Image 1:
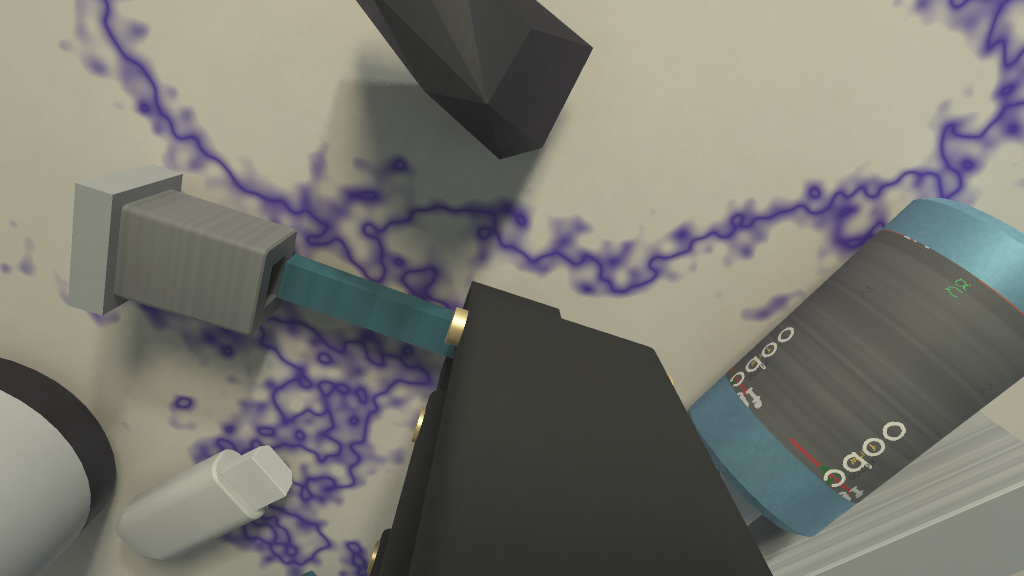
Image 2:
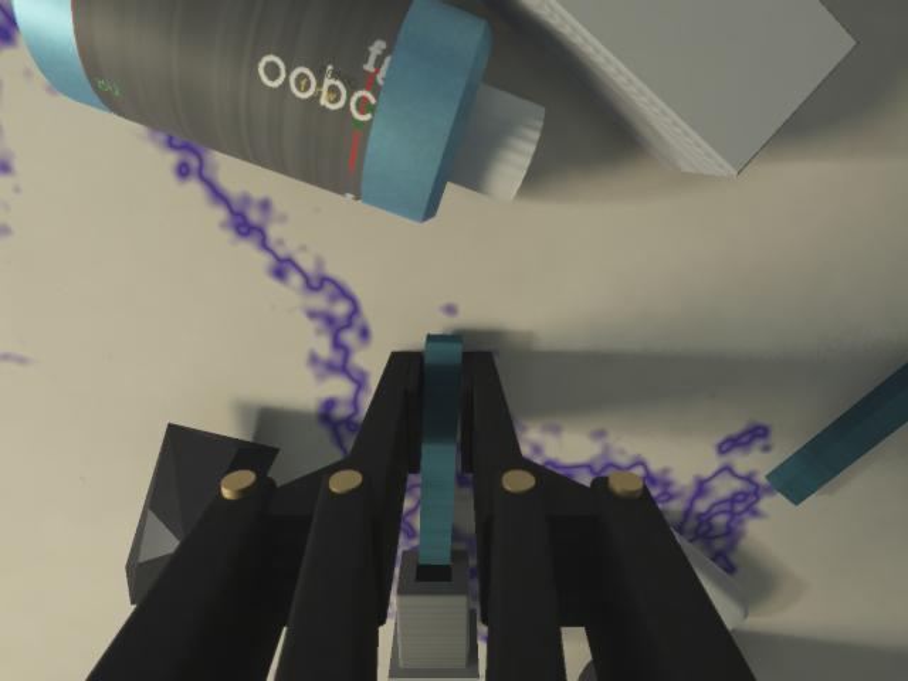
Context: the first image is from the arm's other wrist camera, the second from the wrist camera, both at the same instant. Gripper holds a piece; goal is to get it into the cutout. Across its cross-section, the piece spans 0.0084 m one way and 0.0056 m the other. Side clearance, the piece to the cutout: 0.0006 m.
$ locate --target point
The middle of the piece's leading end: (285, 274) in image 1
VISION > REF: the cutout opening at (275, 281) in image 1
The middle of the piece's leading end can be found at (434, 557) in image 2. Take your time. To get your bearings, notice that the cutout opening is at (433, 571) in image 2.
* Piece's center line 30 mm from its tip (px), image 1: (418, 322)
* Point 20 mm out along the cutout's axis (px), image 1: (369, 310)
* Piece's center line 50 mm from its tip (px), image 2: (441, 395)
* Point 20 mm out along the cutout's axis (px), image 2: (432, 510)
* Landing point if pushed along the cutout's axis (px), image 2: (434, 558)
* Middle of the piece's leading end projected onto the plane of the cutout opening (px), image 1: (283, 274)
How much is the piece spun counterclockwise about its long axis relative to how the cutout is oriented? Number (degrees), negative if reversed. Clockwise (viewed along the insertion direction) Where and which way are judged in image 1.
0
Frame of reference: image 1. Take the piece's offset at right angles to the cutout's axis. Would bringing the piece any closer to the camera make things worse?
No
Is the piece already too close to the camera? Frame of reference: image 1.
No
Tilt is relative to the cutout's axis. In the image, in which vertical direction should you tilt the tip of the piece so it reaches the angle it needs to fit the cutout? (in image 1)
Down
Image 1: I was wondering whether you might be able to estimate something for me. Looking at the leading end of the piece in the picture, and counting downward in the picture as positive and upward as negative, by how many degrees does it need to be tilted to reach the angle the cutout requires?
+2°
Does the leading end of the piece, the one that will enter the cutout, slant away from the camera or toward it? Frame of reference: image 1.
toward
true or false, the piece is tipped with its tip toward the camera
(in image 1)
true
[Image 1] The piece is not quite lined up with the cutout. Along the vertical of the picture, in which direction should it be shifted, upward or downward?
Downward
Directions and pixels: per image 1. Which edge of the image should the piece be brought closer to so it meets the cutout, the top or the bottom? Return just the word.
bottom
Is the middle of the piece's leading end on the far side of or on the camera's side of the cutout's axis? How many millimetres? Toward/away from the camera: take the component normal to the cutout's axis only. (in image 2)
Far side, 4.5 mm
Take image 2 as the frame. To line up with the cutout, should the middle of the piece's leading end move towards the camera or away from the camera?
Towards
